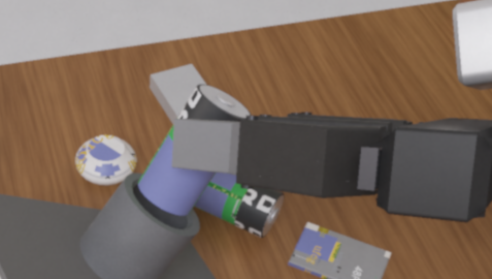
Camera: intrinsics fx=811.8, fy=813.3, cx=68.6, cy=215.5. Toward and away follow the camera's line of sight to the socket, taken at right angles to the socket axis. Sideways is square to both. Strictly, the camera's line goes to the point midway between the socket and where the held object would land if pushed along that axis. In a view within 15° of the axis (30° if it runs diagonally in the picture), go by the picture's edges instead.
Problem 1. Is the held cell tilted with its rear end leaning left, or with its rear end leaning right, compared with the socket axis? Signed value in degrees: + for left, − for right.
5

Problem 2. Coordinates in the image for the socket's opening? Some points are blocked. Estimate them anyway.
(162, 203)

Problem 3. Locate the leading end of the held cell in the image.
(163, 197)

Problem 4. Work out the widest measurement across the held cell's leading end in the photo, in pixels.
60 px

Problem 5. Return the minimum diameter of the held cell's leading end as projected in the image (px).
23 px

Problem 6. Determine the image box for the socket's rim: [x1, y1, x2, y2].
[134, 181, 189, 227]

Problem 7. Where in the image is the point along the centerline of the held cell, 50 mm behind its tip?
(224, 101)

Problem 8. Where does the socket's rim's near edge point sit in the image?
(153, 214)

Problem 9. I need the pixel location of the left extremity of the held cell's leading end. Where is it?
(138, 181)

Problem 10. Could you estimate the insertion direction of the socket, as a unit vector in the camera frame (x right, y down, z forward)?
[-0.51, 0.71, 0.49]

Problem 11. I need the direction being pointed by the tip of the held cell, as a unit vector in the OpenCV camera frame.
[-0.44, 0.77, 0.46]

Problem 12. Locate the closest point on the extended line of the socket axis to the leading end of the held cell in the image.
(165, 199)

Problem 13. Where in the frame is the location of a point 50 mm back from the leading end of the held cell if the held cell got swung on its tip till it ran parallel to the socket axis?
(233, 108)

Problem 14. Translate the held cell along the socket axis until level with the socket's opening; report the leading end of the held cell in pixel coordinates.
(160, 201)
